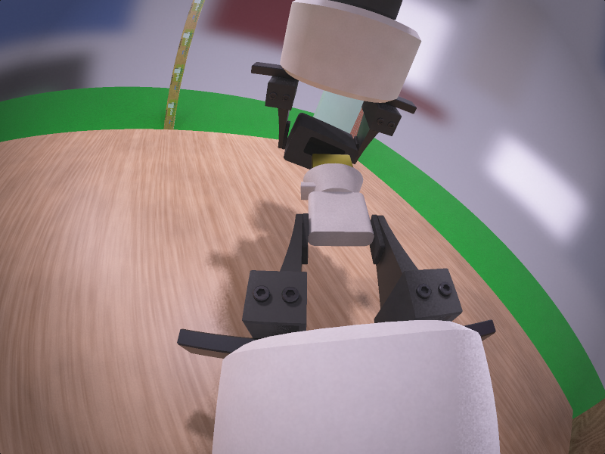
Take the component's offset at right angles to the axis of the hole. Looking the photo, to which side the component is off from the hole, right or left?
Right

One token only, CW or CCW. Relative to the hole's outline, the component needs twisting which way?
CW
